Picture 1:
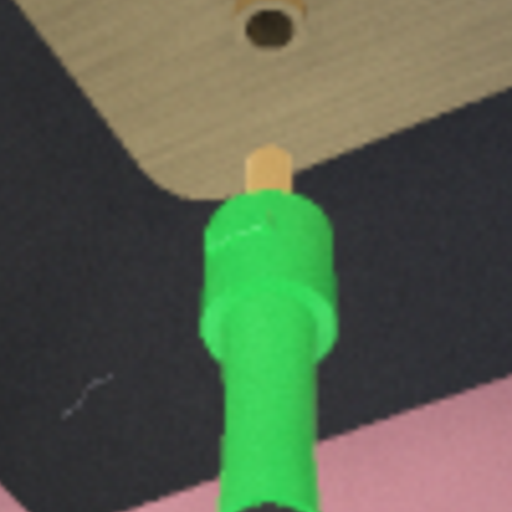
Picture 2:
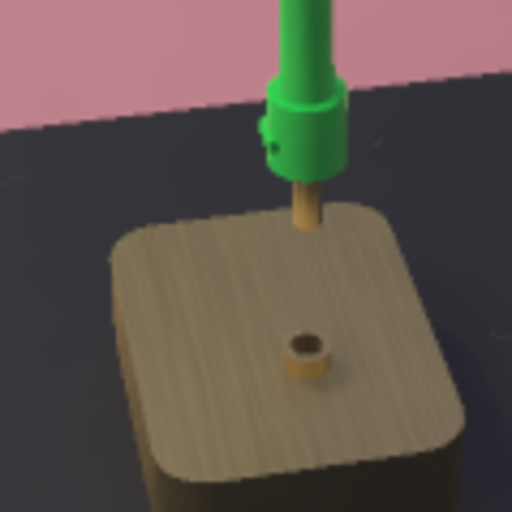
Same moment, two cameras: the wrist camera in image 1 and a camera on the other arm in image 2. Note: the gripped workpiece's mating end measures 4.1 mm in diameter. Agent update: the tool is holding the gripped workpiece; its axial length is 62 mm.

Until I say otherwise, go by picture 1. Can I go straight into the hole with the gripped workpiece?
Yes. It's lined up and straight, so guide it straight in.
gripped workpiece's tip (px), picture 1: (269, 164)
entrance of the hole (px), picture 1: (269, 29)
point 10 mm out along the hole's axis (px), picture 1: (269, 86)
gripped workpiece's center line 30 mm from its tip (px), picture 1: (269, 407)
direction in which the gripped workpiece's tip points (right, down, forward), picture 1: [0.00, -0.81, 0.59]
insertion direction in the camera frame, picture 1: [0.00, -0.81, 0.59]
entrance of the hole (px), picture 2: (306, 344)
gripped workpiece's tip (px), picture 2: (307, 221)
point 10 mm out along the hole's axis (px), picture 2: (306, 289)
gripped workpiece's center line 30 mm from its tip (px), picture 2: (306, 32)
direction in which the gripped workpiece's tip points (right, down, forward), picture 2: [0.01, 0.82, 0.57]
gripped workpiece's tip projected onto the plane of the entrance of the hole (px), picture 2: (307, 345)
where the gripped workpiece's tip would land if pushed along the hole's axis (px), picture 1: (269, 31)
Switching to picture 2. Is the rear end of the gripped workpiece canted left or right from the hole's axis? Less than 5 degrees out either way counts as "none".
none
